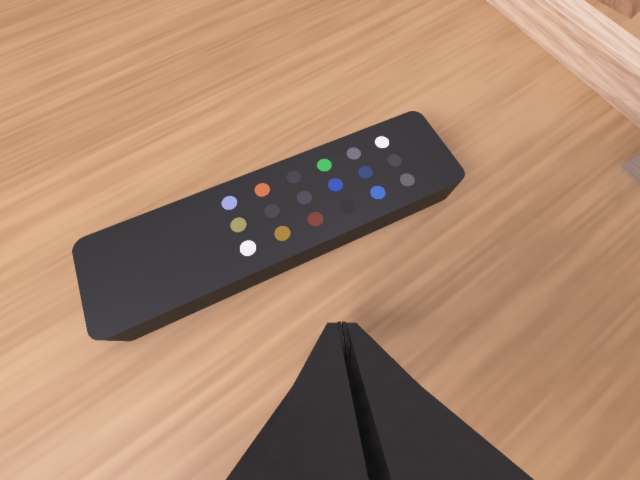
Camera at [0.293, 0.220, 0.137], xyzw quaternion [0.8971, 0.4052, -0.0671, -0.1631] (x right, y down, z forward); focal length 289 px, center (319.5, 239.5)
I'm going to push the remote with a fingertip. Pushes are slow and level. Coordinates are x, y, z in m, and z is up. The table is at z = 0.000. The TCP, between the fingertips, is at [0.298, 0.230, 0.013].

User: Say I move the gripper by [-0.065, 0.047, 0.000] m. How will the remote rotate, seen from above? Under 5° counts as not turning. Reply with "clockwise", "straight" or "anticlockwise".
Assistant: anticlockwise
